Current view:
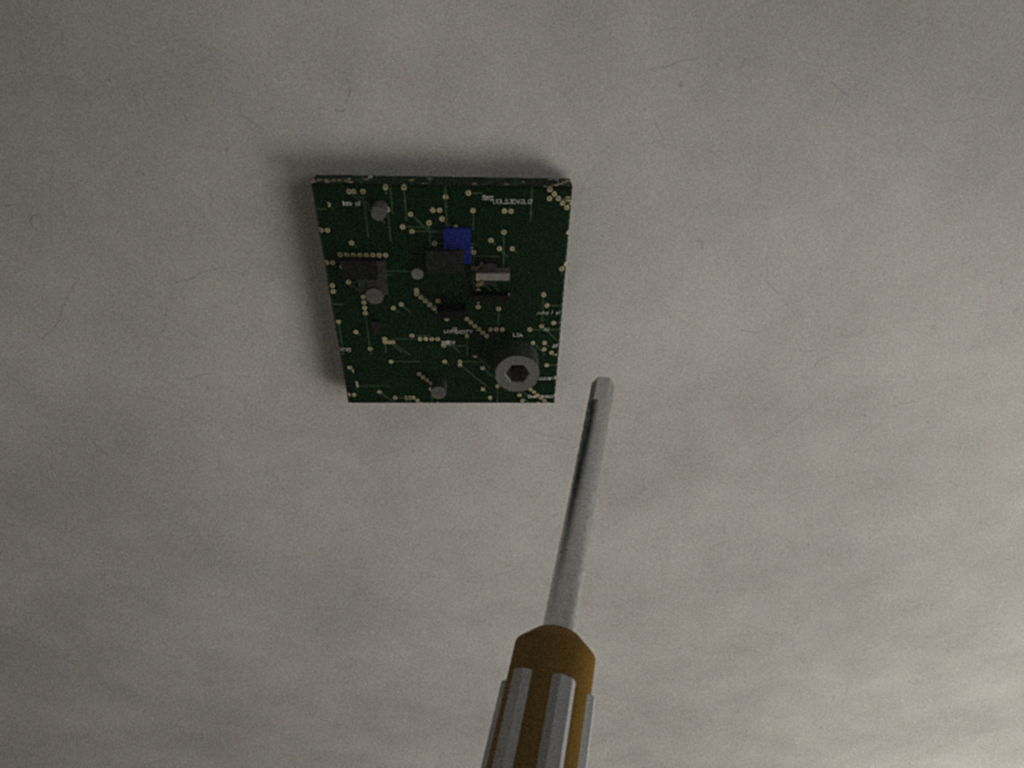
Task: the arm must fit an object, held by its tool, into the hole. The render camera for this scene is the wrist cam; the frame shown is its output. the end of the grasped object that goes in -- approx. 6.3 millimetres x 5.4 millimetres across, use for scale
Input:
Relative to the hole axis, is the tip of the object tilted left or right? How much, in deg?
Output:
right, 15°

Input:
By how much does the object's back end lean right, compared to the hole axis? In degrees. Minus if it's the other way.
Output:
-15

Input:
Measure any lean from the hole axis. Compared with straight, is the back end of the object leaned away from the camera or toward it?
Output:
Away from the camera

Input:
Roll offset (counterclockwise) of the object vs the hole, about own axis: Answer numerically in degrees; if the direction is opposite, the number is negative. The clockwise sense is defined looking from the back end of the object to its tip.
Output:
2

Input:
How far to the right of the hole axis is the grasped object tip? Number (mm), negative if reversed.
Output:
23

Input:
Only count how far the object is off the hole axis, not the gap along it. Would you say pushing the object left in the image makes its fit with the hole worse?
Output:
No
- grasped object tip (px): (603, 383)
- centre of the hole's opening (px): (517, 374)
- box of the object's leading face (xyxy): [592, 375, 614, 391]
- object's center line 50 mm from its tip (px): (576, 531)
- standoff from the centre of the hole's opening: 7 mm
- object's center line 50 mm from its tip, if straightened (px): (639, 525)
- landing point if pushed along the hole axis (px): (599, 368)
